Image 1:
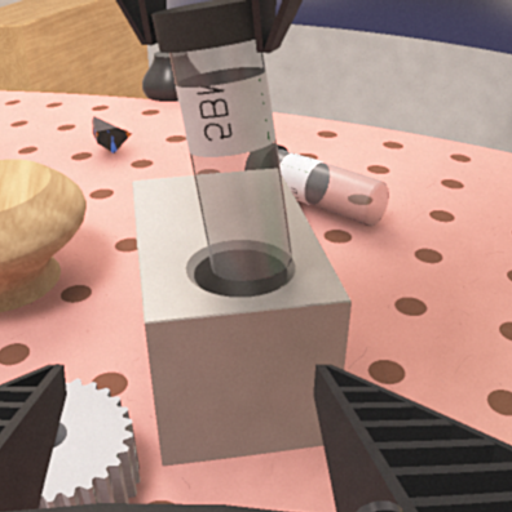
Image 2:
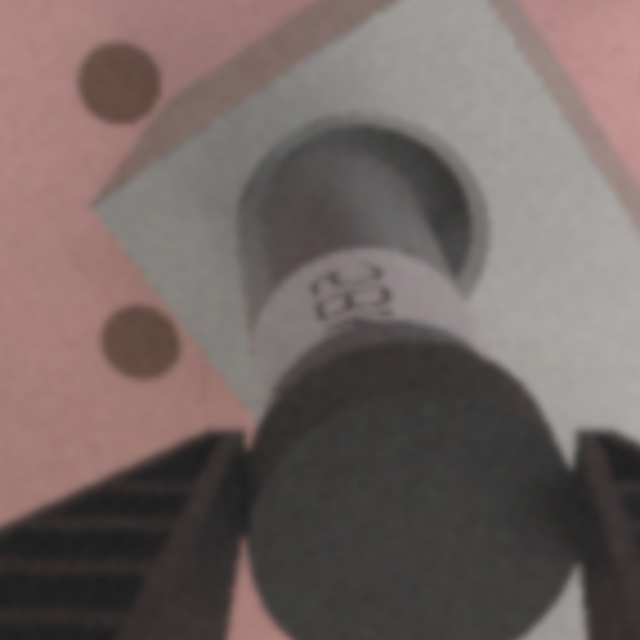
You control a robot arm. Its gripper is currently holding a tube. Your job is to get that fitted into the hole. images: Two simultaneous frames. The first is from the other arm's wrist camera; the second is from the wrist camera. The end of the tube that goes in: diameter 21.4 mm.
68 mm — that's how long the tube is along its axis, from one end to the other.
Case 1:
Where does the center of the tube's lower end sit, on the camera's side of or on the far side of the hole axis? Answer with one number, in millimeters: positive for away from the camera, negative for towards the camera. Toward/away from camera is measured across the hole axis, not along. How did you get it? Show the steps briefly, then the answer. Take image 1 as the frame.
Image 1: leading end at x=252, y=264, hole at x=240, y=266
Image 2: leading end at x=329, y=234, hole at x=362, y=234
Let g be the gap along the axis, d the offset away from image 1's camera, and s the offset to the right in image 1
s ≈ 3.1 mm
In image 1 it looks 0.4 mm out along the axis: 0.85 g + 0.53 d - 0.01 s = 0.4
In image 2 it looks 0.6 mm out along the axis: 0.32 g + 0.79 d + 0.52 s = 0.6
Solving: g = 1.7 mm, d = -2.0 mm
=> -2.0
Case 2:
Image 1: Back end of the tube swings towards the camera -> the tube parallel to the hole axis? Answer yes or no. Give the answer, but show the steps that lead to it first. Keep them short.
If it were straight, the tube would be seen about 58° from end-on
It's seen about 64° from end-on
Its back end leans 64 - 58 = 6° away from the camera, so its leading end points towards the camera
=> yes
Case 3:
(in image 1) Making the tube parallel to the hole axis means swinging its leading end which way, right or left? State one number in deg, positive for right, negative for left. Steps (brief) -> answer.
Leading end at x=252, y=264
50 mm back along its center line: x=220, y=77
If it were straight, that would be at x=250, y=79
The difference has a component of 30.2 px left
At about 4.35 px/mm, that's 30.2 / 4.35 = 6.9 mm
Its back end leans asin(6.9 / 50) = 8° that way, so its leading end points right
=> -8
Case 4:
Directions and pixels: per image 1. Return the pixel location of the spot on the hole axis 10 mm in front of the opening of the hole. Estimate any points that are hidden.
x=240, y=233
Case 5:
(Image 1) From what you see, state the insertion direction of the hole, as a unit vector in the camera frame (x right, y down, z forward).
[0.04, 0.78, 0.62]
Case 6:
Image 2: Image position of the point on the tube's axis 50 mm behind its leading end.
x=386, y=433
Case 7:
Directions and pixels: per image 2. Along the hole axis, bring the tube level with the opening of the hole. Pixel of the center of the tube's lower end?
x=330, y=229
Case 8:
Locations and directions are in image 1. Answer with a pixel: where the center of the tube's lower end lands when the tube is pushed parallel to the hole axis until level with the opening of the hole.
x=252, y=270
